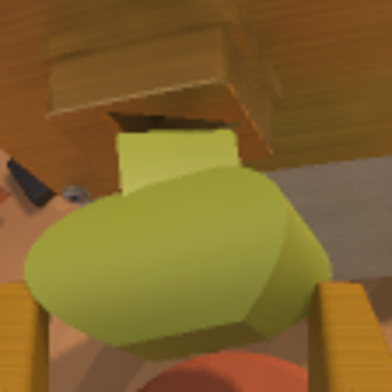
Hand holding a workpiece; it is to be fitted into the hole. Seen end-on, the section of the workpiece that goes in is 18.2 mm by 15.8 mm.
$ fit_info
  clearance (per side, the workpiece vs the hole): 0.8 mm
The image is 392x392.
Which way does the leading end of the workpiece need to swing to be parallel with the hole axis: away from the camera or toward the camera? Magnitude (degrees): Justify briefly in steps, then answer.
If it were straight, the workpiece would be seen about 62° from end-on
It's seen about 63° from end-on
Its rear end leans 63 - 62 = 1° away from the camera, so its leading end points toward the camera
Answer: Away, 1°
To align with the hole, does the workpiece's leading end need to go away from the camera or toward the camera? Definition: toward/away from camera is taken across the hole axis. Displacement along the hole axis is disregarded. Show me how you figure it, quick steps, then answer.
Leading end at (171, 146), hole at (163, 136)
Gap along the axis ≈ 5.6 mm
Pushed straight in, it lands at (171, 115)
Its miss has a component of 21.3 px toward the camera
Scale that way ≈ 2.95 px/mm
Offset = 21.3 / 2.95 = 7.2 mm
Answer: Away
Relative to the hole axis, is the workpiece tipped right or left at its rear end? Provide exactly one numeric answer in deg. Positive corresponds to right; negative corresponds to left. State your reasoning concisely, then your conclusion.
Leading end at (171, 146)
30 mm back along its center line: (193, 329)
If it were straight, that would be at (167, 329)
The difference has a component of 25.5 px right
At about 6.85 px/mm, that's 25.5 / 6.85 = 3.7 mm
Its rear end leans asin(3.7 / 30) = 7° that way, so its leading end points left
Answer: 7
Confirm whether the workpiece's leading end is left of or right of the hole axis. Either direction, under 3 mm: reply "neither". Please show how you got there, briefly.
Leading end at (171, 146), hole at (163, 136)
Gap along the axis ≈ 5.6 mm
Pushed straight in, it lands at (171, 115)
Its miss has a component of 8.1 px right
Scale that way ≈ 6.1 px/mm
Offset = 8.1 / 6.1 = 1.3 mm
Answer: neither
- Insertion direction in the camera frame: [0.01, -0.97, 0.24]
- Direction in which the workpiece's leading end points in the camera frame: [-0.11, -0.97, 0.23]
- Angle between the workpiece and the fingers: 7°
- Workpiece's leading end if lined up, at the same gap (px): (162, 166)
